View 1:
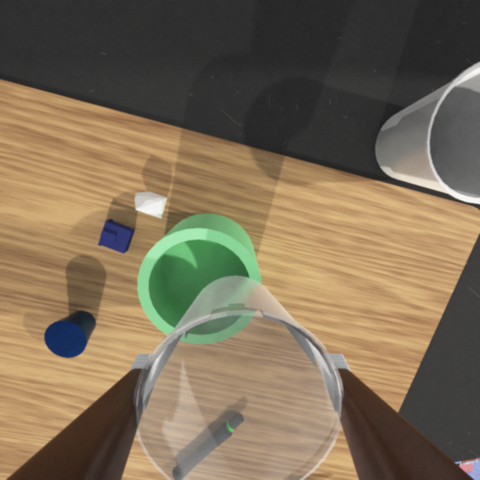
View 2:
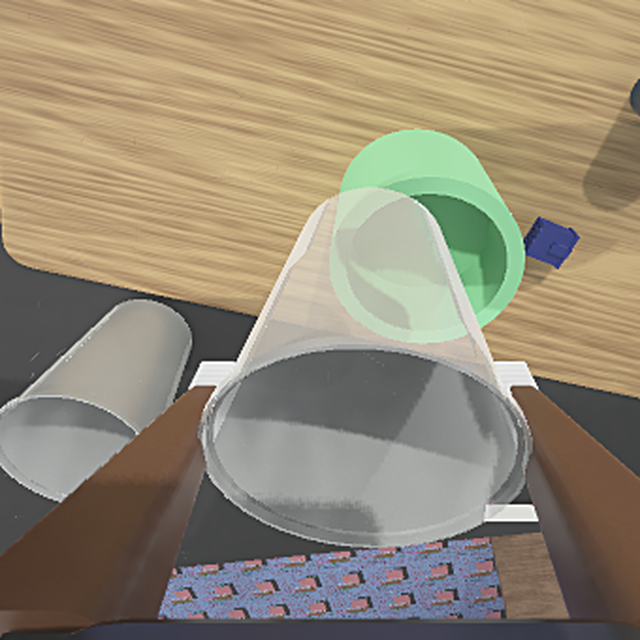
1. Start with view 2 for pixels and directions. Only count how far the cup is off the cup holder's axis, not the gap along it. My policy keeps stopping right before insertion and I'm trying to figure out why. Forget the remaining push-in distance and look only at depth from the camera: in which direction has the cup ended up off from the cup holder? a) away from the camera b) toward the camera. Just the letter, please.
b
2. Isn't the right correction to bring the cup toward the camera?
No
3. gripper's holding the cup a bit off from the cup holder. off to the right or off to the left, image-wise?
to the left
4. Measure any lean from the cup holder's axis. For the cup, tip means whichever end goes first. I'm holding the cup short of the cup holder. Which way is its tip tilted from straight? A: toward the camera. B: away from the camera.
A
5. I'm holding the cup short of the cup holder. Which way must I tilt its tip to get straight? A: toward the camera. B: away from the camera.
B
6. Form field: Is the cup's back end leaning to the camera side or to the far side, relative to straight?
The back end leans 5° to the far side.
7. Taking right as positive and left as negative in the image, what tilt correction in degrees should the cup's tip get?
-2°
